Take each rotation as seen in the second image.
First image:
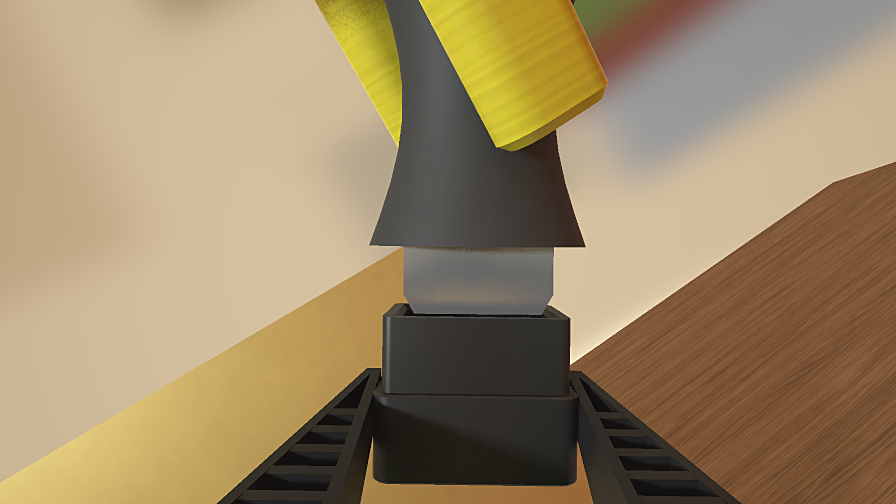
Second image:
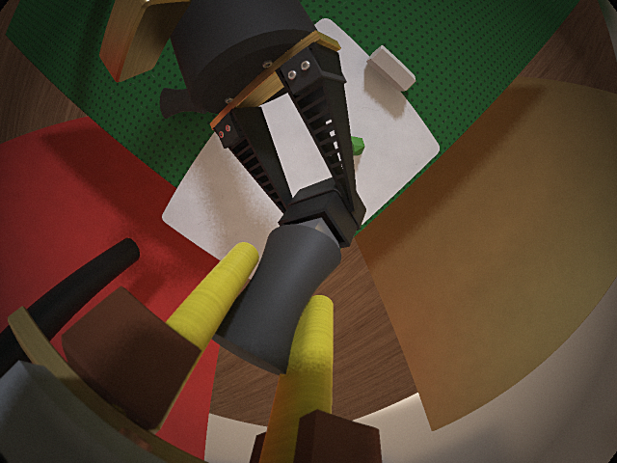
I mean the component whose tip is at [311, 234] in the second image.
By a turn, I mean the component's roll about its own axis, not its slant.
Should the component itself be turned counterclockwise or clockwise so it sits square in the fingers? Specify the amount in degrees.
Counterclockwise, 24°
